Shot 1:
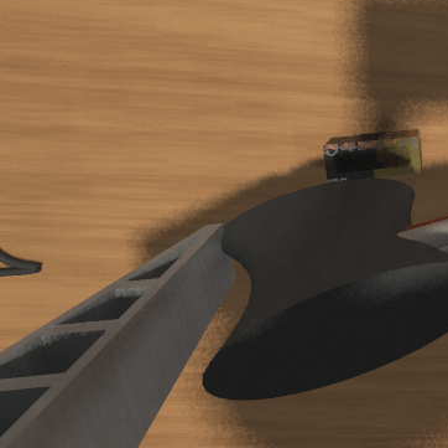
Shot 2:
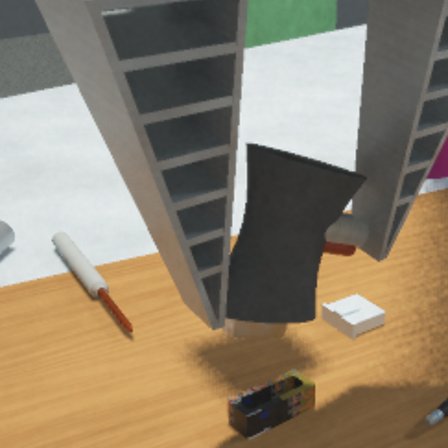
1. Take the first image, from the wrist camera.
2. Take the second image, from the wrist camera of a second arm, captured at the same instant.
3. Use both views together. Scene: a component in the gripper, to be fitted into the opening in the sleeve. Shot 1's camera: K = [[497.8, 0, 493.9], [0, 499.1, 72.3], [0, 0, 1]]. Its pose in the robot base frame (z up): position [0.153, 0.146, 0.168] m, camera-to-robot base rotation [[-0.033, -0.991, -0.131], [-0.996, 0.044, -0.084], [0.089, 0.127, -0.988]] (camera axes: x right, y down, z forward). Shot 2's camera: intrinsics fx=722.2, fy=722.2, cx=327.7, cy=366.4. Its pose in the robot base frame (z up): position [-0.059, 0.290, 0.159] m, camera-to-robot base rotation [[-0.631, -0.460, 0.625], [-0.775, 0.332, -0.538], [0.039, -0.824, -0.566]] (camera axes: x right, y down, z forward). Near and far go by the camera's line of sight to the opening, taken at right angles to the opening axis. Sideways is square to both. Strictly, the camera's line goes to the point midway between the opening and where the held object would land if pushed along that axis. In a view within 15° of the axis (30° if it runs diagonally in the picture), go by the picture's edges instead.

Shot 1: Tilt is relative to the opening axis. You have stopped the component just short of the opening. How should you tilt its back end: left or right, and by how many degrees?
Left, 19°
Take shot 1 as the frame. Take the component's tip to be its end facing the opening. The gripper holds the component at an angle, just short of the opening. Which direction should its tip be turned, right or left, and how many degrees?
Right, 19 degrees
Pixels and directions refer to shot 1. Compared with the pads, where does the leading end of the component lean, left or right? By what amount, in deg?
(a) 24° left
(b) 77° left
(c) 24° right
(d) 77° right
a
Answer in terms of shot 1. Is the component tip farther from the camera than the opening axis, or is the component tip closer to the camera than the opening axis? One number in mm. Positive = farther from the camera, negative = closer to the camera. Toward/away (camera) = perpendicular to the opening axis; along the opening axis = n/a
7.9
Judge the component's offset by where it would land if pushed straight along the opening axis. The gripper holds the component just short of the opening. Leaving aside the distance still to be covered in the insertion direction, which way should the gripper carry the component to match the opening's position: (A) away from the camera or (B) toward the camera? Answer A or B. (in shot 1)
B
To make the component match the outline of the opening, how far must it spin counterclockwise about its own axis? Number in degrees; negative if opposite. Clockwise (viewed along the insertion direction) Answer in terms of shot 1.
0
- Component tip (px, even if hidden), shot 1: (319, 205)
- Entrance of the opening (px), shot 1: (372, 159)
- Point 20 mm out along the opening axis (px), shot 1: (361, 180)
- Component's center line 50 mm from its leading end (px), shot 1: (360, 308)
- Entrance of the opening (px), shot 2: (272, 391)
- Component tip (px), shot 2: (252, 333)
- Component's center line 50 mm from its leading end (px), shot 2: (304, 179)
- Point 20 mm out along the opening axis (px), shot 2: (272, 343)
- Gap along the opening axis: 28.9 mm
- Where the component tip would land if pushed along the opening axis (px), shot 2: (254, 406)
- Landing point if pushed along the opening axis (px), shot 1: (342, 170)
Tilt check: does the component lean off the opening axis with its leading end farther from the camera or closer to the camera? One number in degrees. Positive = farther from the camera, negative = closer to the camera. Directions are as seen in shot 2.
-12
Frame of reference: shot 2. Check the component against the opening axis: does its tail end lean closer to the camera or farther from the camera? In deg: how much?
Farther, 12°
